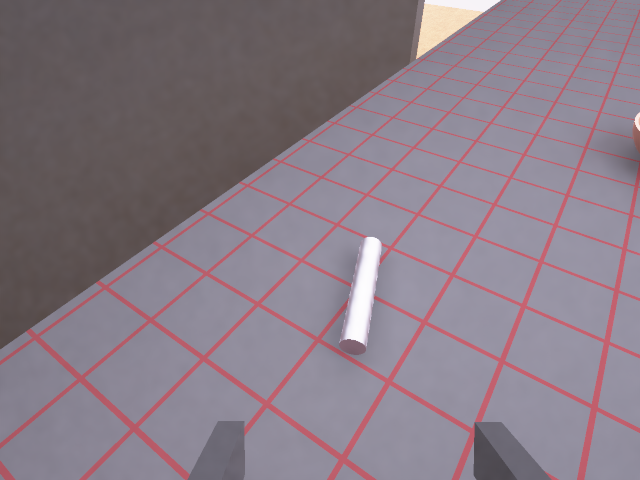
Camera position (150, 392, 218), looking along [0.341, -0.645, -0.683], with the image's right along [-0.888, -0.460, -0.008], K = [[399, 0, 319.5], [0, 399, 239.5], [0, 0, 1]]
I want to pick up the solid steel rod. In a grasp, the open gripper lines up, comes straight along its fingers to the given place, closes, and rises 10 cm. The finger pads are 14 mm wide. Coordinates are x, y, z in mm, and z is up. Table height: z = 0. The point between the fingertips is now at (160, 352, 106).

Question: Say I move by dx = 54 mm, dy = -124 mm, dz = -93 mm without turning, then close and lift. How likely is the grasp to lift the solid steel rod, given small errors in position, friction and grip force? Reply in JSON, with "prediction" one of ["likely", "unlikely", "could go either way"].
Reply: {"prediction": "could go either way"}
